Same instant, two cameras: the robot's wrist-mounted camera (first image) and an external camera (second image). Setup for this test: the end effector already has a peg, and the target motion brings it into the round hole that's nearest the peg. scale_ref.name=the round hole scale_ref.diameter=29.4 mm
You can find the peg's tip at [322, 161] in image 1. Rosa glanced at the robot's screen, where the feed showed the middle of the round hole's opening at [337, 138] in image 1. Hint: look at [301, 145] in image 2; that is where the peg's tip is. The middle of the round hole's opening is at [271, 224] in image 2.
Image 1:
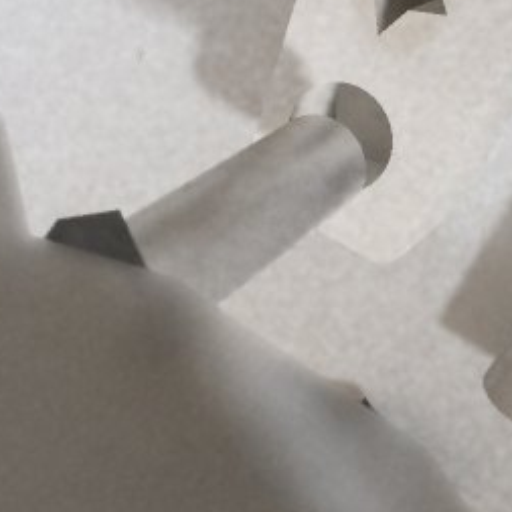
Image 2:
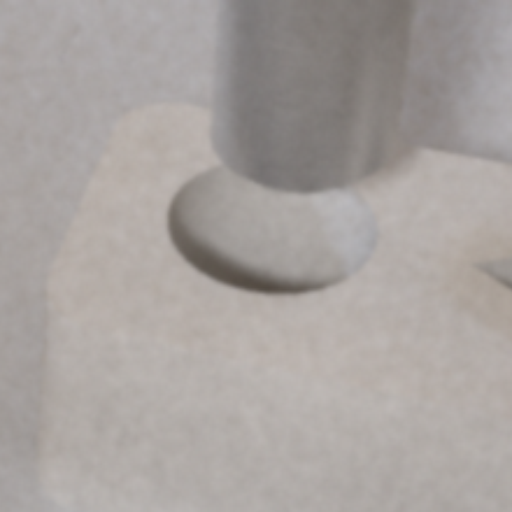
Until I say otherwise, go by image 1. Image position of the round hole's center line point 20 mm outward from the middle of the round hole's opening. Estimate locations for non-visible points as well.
[296, 162]
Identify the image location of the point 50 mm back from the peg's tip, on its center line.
[191, 249]
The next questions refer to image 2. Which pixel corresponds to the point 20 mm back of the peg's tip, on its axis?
[315, 15]
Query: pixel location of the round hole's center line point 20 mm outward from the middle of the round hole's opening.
[291, 109]
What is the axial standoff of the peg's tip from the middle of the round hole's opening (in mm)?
18.8 mm
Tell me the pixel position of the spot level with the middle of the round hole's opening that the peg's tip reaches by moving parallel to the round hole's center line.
[282, 253]
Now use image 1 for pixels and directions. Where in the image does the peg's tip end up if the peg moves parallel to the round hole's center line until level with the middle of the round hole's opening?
[359, 138]
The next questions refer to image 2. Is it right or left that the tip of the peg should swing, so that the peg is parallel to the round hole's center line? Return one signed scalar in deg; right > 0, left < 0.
-3.3
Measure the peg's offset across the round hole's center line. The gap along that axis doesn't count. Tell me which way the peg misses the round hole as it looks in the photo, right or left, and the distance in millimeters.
Right, 2.1 millimeters
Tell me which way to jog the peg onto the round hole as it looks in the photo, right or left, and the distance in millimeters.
Left, 2.1 millimeters
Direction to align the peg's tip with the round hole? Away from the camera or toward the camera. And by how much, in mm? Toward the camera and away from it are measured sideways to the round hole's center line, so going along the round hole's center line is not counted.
away, 5.8 mm
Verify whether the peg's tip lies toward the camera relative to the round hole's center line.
yes
